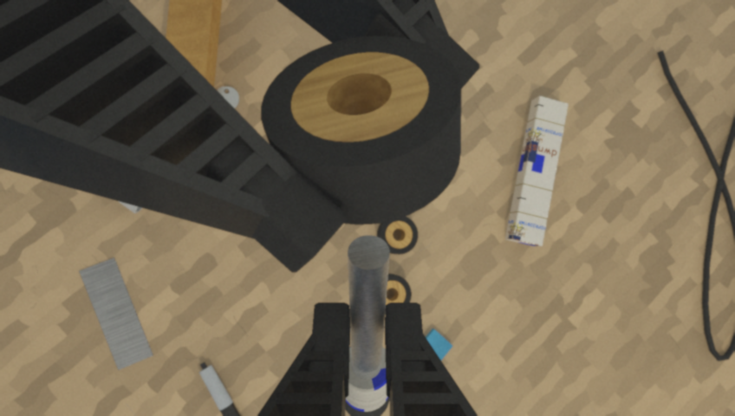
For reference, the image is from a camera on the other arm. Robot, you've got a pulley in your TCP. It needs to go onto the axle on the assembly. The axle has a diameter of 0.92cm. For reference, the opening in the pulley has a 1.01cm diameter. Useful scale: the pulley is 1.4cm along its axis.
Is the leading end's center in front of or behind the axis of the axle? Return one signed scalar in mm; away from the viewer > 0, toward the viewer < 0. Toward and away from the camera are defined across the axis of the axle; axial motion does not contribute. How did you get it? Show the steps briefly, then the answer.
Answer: Leading end at [370, 156], axle at [368, 252]
Gap along the axis ≈ 28.8 mm
Pushed straight on, it lands at [368, 251]
Its miss has a component of 0.1 px away from the viewer
Scale that way ≈ 3.76 px/mm
Offset = 0.1 / 3.76 = 0.0 mm
Answer: 0.0
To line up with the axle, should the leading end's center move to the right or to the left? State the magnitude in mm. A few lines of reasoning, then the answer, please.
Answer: Leading end at [370, 156], axle at [368, 252]
Gap along the axis ≈ 28.8 mm
Pushed straight on, it lands at [368, 251]
Its miss has a component of 0.0 px to the left
Scale that way ≈ 4.58 px/mm
Offset = 0.0 / 4.58 = 0.0 mm
Answer: 0.0 mm
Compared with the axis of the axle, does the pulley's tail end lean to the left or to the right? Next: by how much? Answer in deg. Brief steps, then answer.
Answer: Leading end at [370, 156]
10 mm back along its center line: [362, 112]
If it were straight, that would be at [371, 111]
The difference has a component of 9.1 px to the left
At about 6.27 px/mm, that's 9.1 / 6.27 = 1.5 mm
Its tail end leans asin(1.5 / 10) = 9° that way, so its leading end points to the right
Answer: 9 deg left
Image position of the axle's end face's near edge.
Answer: [368, 269]
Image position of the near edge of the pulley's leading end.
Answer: [369, 227]
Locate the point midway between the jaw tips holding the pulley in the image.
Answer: [393, 163]
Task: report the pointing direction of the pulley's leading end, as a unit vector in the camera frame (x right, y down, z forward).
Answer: [0.13, 0.63, 0.77]
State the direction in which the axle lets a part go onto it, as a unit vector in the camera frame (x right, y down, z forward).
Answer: [-0.01, 0.64, 0.77]
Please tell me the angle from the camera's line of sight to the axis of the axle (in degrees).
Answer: 35
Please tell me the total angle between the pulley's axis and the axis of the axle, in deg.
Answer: 8
